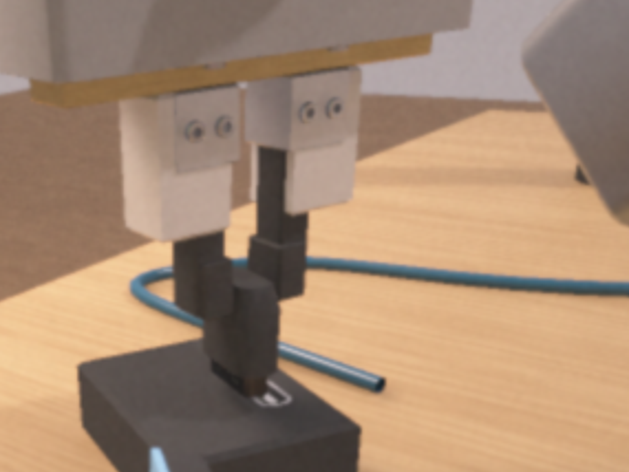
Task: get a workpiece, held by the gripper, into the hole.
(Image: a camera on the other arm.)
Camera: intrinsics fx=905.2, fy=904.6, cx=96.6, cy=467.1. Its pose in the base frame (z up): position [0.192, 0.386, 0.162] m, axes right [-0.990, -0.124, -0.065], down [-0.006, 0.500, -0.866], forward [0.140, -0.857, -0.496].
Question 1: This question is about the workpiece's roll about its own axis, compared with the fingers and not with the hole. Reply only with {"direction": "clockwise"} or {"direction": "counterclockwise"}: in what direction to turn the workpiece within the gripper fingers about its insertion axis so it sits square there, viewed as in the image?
{"direction": "counterclockwise"}
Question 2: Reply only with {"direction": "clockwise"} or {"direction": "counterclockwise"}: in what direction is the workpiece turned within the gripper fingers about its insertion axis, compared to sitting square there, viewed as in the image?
{"direction": "clockwise"}
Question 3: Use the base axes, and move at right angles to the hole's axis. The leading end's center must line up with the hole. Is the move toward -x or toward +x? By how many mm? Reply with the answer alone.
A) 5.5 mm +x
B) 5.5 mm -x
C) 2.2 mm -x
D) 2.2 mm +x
B
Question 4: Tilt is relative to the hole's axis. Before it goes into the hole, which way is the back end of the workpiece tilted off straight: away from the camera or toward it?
The back end is tilted 3° away from the camera.
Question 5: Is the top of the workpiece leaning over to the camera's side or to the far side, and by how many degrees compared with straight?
To the far side, 3 degrees.
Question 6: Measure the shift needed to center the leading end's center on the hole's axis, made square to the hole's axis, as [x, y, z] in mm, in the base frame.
[-5.5, -8.3, 0.0]
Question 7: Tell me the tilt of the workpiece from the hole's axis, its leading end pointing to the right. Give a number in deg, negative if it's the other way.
-1
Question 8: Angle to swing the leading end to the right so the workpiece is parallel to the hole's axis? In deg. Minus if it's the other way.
1
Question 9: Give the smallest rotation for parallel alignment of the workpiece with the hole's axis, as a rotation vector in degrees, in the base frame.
[-3, 1, 0]
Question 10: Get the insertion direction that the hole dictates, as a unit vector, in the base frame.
[0.00, 0.00, -1.00]
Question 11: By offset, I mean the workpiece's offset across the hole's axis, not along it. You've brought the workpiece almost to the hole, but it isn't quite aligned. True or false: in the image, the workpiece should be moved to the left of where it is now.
False
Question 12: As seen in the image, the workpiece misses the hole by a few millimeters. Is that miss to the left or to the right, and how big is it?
To the left, 5.2 mm
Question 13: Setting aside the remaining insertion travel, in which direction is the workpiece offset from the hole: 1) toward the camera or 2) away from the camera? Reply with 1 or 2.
1
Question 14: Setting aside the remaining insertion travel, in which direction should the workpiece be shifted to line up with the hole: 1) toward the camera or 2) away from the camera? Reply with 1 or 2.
2
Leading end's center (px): (238, 382)
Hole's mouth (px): (256, 386)
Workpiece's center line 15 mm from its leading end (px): (239, 330)
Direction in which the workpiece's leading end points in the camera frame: [0.04, 0.89, 0.46]
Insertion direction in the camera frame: [0.07, 0.87, 0.50]
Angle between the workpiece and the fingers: 3°
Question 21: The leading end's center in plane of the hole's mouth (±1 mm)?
No
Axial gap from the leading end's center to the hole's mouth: 5.2 mm
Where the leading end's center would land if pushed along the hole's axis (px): (237, 399)
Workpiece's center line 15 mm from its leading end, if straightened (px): (238, 331)
